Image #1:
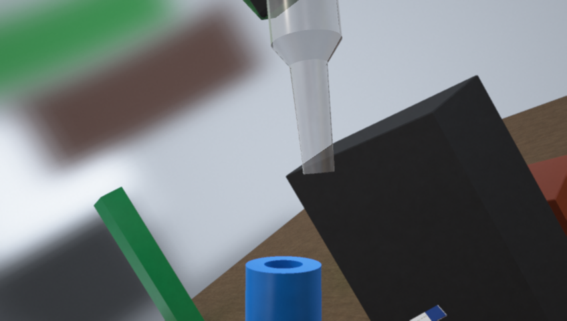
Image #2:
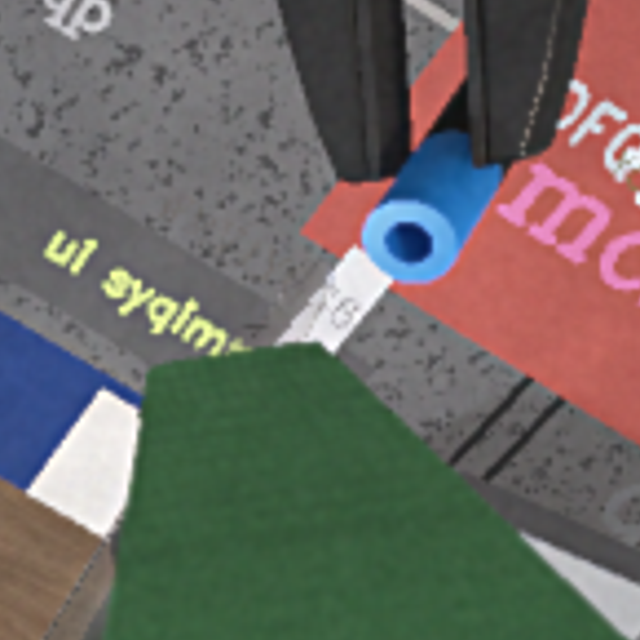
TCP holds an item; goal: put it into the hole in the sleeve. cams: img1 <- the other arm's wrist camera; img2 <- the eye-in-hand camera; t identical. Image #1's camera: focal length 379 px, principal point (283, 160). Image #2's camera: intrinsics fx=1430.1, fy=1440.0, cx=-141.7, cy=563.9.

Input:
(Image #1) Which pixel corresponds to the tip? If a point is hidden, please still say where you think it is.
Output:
(318, 172)

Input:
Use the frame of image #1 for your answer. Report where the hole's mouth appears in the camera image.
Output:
(283, 264)

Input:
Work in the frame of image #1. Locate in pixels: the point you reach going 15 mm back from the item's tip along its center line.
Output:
(308, 61)

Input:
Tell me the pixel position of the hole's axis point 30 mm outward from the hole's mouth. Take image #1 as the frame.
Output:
(283, 57)

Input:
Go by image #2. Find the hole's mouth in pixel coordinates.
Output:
(408, 242)

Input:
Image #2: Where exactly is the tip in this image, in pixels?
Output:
(316, 275)

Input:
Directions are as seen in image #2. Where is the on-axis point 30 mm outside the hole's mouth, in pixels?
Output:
(307, 400)

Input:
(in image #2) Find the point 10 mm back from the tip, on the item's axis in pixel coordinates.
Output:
(287, 324)

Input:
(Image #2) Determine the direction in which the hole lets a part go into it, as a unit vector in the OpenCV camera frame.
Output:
[0.55, -0.66, 0.51]

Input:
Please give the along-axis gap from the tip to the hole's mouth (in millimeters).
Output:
13

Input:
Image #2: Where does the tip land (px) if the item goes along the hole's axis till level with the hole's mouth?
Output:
(359, 212)

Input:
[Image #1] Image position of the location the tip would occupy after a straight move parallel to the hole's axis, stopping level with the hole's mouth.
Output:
(319, 271)

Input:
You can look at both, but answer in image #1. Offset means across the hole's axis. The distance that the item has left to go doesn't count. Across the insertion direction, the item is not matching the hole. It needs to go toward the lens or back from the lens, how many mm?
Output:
Back from the lens, 4 mm.

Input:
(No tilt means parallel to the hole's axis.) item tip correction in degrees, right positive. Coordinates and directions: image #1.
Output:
-5

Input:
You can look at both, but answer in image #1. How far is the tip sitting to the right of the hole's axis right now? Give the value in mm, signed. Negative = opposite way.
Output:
+5

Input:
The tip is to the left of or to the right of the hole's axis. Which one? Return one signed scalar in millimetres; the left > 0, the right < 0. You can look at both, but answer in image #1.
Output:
-5
